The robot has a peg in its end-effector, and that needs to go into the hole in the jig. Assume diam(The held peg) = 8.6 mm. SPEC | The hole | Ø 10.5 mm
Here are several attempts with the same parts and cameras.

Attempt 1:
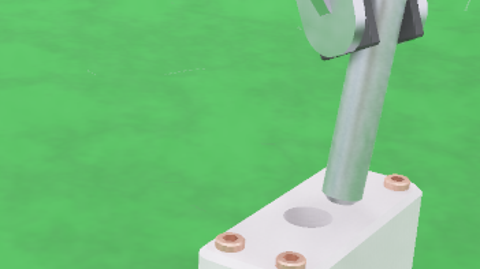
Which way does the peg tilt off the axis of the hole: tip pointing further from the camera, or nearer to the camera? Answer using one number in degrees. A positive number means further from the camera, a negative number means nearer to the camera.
-7
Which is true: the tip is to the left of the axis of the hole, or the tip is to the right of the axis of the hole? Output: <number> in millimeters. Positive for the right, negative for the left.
6.5
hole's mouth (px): [308, 217]
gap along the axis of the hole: 5.5 mm

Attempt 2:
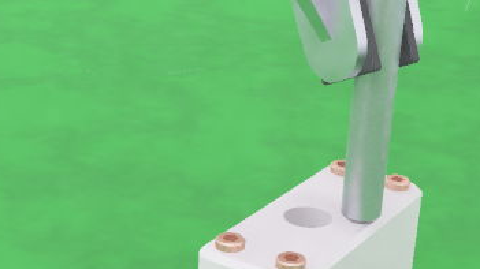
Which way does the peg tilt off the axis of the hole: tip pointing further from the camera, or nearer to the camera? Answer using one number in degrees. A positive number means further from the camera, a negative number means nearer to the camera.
0
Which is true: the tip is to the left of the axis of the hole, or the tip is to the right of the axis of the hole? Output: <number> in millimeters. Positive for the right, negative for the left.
11.0
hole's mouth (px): [308, 217]
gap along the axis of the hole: 0.2 mm

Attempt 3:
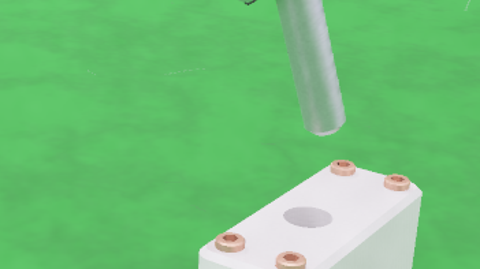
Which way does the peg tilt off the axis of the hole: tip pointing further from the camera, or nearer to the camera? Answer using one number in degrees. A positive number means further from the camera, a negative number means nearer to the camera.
7
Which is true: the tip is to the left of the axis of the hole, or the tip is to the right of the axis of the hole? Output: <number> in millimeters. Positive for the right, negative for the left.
2.2
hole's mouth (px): [308, 217]
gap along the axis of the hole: 19.9 mm

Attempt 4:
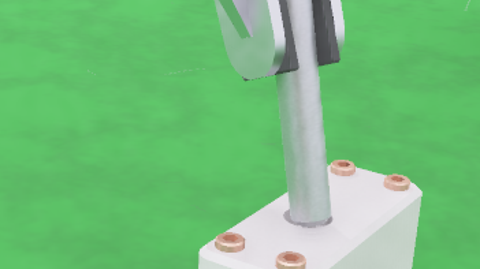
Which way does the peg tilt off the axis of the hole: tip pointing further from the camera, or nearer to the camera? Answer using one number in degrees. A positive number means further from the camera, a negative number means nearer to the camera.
-8
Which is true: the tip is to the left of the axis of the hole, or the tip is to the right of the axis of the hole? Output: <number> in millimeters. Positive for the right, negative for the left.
0.9
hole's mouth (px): [308, 217]
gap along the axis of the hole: 0.8 mm

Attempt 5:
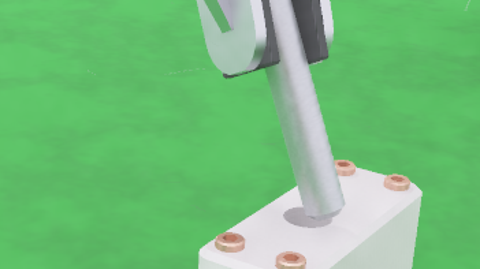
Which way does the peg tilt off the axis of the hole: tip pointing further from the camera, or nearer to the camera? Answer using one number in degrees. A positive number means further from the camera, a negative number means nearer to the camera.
-8
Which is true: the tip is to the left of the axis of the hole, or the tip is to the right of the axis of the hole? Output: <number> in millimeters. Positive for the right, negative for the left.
3.9
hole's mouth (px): [308, 217]
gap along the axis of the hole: 2.8 mm

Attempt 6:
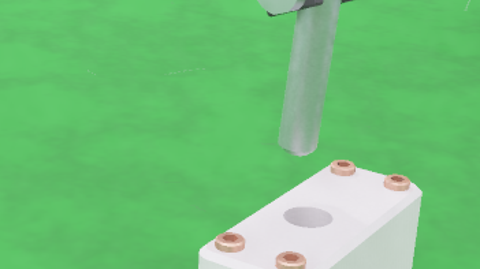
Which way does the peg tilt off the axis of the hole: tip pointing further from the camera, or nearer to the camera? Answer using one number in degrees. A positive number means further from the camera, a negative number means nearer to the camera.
1
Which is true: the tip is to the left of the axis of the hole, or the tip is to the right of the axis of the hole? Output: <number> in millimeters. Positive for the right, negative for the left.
-3.6
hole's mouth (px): [308, 217]
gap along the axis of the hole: 9.8 mm

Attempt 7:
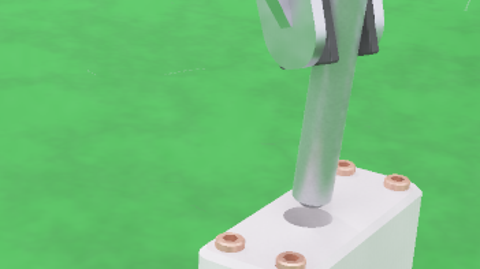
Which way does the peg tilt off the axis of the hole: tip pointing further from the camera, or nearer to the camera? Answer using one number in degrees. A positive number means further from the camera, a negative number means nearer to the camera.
5
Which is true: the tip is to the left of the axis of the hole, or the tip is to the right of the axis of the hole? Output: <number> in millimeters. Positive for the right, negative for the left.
0.3
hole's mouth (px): [308, 217]
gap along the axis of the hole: 2.6 mm

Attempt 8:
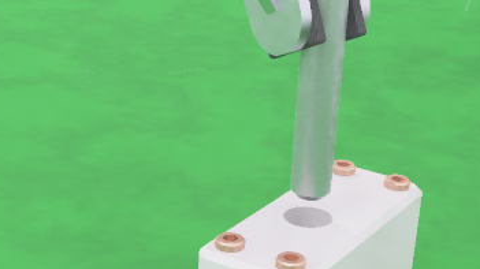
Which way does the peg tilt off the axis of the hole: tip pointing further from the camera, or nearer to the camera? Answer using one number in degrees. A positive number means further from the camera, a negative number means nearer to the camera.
0
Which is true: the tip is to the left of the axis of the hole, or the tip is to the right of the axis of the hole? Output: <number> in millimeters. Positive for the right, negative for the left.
0.0
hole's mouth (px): [308, 217]
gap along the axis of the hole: 5.1 mm
